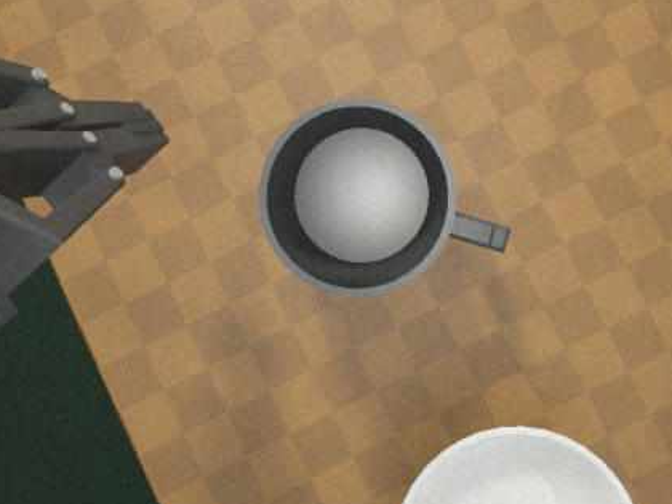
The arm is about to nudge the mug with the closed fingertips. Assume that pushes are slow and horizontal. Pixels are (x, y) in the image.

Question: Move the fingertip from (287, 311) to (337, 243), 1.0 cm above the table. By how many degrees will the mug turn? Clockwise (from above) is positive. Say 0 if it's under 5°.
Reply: 0

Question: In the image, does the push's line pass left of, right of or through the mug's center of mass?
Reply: Through it

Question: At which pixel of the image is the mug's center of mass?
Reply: (371, 198)

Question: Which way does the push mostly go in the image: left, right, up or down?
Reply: up
